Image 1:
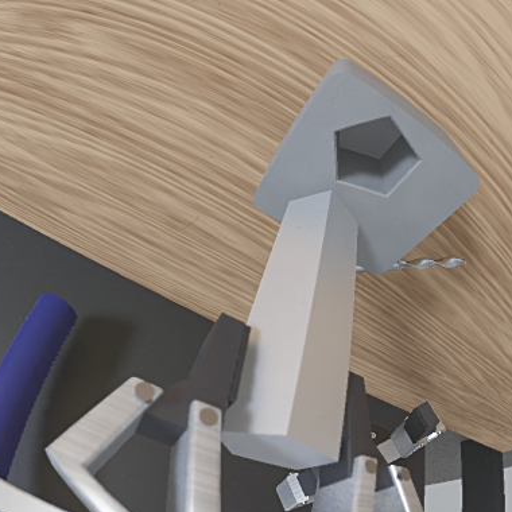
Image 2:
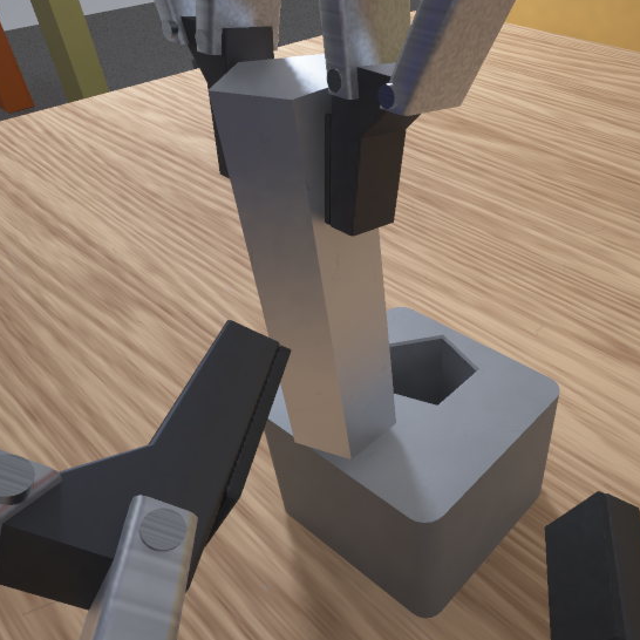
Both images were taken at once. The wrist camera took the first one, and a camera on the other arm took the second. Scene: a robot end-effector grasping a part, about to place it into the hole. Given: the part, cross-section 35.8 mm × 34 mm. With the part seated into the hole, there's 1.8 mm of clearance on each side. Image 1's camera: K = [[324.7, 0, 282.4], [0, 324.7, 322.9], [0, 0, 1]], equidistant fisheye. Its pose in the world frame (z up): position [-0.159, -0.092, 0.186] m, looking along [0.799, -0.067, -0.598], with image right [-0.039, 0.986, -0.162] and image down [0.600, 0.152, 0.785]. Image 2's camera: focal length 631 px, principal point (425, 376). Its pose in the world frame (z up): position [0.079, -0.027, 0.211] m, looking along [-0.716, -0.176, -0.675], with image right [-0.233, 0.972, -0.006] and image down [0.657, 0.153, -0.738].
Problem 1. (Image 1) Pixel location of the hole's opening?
(374, 158)

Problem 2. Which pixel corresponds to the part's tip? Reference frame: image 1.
(320, 220)

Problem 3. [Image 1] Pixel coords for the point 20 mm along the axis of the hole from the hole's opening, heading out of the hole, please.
(377, 176)

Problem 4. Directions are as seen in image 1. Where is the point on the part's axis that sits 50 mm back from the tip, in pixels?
(307, 288)

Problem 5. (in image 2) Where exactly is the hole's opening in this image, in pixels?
(423, 367)

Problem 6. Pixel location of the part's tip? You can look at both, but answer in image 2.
(344, 421)

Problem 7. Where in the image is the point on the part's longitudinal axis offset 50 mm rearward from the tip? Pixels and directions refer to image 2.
(324, 305)

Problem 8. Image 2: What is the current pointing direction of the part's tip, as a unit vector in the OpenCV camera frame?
[0.03, 0.75, 0.66]

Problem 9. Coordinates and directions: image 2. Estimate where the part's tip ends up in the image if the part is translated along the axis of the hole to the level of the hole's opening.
(344, 426)

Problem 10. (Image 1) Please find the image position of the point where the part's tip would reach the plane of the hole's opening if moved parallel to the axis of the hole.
(321, 217)

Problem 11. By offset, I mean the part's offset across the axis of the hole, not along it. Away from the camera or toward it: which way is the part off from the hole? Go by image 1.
away

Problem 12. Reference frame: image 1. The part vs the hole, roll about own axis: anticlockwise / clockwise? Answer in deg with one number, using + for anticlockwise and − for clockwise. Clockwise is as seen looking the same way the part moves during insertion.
-1

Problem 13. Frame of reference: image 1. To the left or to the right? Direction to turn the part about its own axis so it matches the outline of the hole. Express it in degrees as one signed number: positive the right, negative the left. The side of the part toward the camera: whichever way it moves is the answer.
-1

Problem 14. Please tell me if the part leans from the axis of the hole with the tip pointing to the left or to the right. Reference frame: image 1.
right

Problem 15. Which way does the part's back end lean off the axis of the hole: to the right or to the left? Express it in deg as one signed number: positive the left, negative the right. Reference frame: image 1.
+2

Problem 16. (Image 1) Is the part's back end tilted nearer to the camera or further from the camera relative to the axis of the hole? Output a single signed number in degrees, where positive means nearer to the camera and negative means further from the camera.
+1

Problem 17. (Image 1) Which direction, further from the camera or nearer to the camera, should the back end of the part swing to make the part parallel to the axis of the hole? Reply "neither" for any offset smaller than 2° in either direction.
neither
